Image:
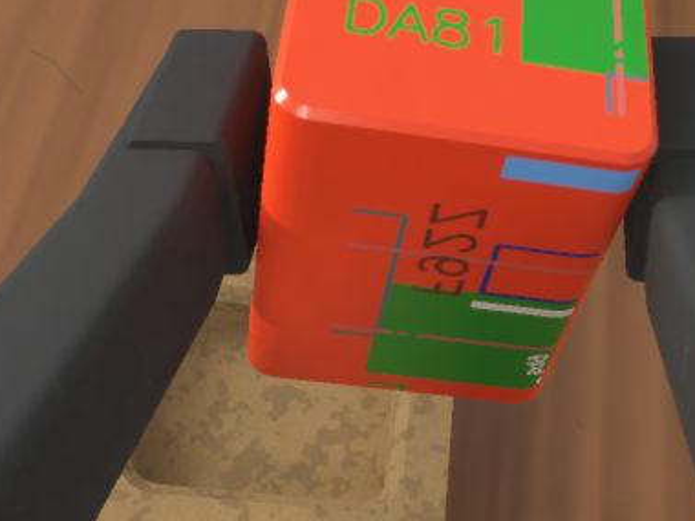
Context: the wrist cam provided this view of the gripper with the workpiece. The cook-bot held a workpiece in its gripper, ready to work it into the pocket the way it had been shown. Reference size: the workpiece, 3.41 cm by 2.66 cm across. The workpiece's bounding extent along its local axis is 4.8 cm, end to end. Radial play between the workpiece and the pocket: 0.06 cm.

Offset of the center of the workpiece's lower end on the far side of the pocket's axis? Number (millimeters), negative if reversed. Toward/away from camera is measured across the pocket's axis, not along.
0
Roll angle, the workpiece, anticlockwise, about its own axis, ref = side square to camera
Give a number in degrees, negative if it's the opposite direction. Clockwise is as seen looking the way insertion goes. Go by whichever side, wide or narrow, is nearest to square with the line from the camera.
+9
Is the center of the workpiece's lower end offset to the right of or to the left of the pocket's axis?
right
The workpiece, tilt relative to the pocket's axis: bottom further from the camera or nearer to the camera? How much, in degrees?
nearer, 4°
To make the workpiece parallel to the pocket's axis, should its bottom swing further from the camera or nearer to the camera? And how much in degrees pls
further, 4°
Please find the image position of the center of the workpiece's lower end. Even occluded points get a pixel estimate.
[403, 291]
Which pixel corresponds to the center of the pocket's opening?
[273, 391]
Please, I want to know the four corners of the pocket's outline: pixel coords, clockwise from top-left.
[167, 289], [405, 317], [387, 500], [124, 476]
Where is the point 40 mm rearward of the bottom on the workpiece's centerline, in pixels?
[461, 78]
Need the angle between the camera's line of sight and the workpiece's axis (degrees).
32°
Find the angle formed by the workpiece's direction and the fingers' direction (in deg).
77°
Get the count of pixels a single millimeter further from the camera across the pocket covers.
6.8
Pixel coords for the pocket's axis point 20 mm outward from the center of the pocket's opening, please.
[282, 332]
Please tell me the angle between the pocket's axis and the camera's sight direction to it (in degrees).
22°
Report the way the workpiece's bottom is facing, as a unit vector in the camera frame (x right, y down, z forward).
[-0.22, 0.64, 0.73]
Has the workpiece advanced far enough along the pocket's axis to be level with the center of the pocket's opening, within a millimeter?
no
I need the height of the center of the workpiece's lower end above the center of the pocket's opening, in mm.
38 mm
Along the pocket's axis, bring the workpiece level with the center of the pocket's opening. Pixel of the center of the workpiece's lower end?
[368, 409]
